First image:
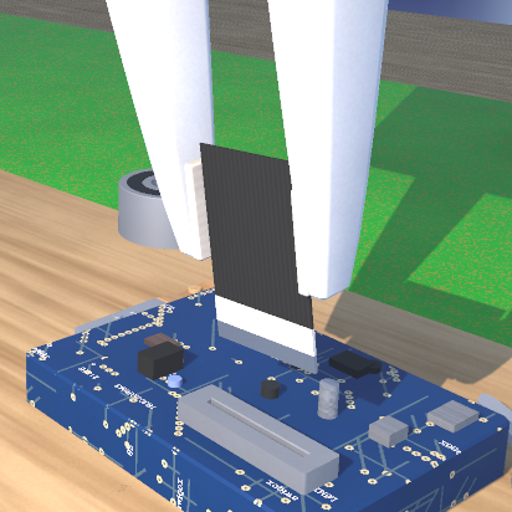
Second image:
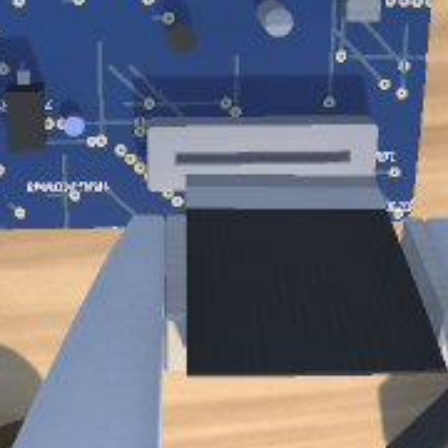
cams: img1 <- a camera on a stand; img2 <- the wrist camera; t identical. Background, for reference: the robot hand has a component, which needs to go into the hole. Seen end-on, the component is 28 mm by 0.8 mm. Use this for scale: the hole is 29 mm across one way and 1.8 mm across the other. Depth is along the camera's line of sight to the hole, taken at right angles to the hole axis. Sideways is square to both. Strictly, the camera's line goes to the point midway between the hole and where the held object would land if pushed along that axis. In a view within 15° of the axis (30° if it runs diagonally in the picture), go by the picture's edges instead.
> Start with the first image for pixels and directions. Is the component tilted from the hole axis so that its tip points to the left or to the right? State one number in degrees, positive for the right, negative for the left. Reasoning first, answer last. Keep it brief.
Tip at [266, 353]
30 mm back along its center line: [254, 223]
If it were straight, that would be at [272, 221]
The difference has a component of 18.2 px to the left
At about 4.87 px/mm, that's 18.2 / 4.87 = 3.7 mm
Its rear end leans asin(3.7 / 30) = 7° that way, so its tip points to the right
Answer: 7
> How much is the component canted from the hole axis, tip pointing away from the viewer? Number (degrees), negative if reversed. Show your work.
If it were straight, the component would be seen about 64° from end-on
It's seen about 62° from end-on
Its rear end leans 64 - 62 = 2° toward the viewer, so its tip points away from the viewer
Answer: 2
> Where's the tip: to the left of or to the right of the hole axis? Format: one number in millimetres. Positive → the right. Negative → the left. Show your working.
Tip at [266, 353], hole at [254, 425]
Gap along the axis ≈ 16.3 mm
Pushed straight in, it lands at [262, 420]
Its miss has a component of 7.6 px to the right
Scale that way ≈ 4.64 px/mm
Offset = 7.6 / 4.64 = 1.6 mm
Answer: 1.6
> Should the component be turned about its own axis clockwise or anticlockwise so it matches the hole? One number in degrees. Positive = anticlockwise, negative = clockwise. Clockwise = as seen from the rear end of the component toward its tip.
0
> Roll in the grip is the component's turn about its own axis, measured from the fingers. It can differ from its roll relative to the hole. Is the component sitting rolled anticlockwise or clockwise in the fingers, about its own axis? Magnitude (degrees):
0°
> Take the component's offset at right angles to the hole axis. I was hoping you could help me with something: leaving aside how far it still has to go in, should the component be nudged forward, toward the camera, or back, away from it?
forward
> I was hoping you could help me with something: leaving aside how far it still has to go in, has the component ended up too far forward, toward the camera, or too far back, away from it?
back
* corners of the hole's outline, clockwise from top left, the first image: [205, 400], [211, 398], [308, 453], [302, 456]
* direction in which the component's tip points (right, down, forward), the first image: [0.12, 0.95, 0.27]
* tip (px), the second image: [280, 177]
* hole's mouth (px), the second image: [264, 157]
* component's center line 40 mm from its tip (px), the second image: [313, 342]
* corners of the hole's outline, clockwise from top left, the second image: [176, 153], [349, 151], [348, 161], [176, 164]
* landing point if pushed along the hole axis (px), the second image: [262, 141]
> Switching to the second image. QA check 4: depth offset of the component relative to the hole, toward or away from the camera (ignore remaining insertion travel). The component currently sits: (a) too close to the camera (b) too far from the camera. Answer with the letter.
a
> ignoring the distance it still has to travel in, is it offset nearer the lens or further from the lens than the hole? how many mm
nearer the lens, 2.7 mm
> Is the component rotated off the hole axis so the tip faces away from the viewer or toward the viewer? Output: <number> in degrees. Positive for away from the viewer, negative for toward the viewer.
-4
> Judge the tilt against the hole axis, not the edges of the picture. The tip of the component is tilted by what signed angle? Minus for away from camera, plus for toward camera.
+4°
